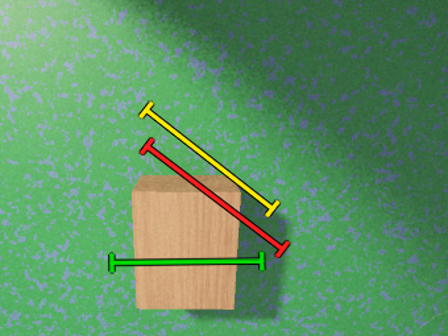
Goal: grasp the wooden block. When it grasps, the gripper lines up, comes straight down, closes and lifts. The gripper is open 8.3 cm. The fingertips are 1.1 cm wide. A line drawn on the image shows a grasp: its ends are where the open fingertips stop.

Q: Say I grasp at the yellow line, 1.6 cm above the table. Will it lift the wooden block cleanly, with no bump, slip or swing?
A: No.
